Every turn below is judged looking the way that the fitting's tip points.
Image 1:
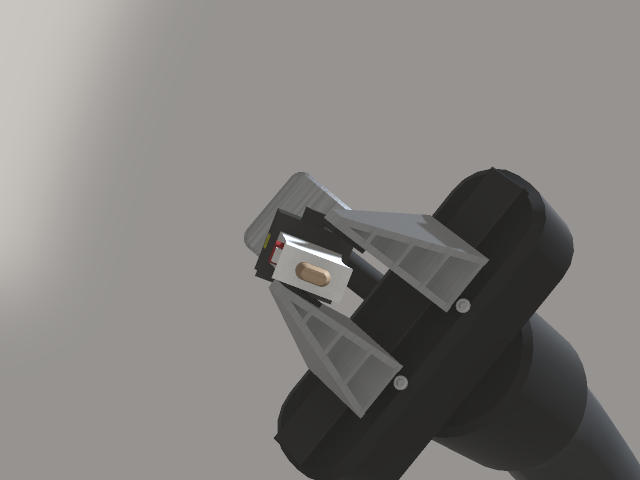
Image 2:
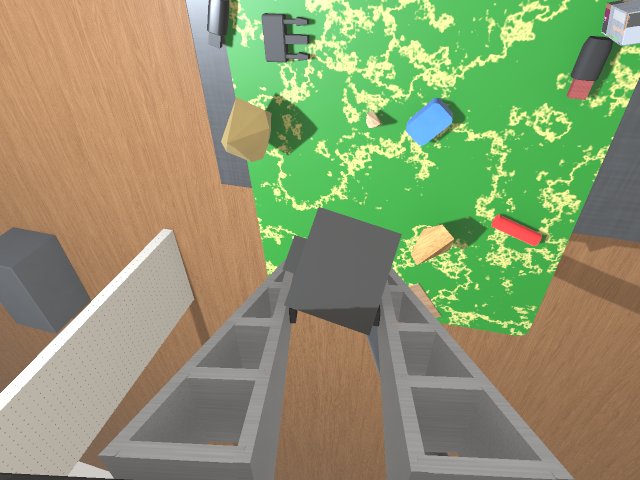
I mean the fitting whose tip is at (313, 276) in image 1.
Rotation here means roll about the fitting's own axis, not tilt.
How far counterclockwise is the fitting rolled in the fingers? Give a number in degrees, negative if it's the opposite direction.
-17
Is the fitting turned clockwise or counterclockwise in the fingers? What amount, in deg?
Clockwise, 17 degrees
